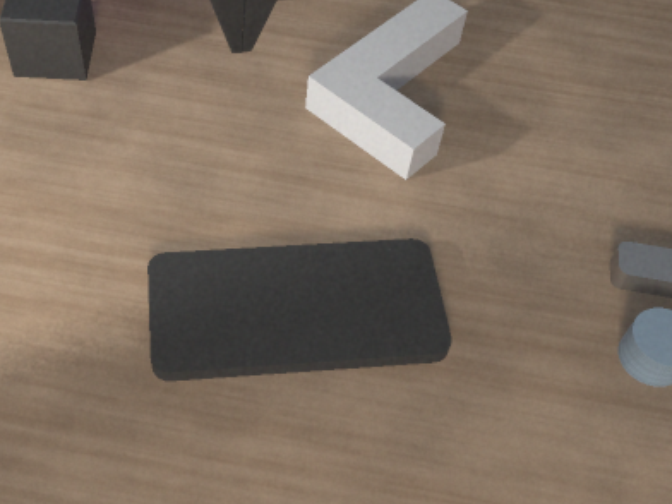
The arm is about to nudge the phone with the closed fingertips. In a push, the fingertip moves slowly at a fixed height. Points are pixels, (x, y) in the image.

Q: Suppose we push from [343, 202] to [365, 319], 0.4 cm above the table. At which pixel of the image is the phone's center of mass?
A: [296, 306]

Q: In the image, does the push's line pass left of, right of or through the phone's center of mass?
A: Right of it

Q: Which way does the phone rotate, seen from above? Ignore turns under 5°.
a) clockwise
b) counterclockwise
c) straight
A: a
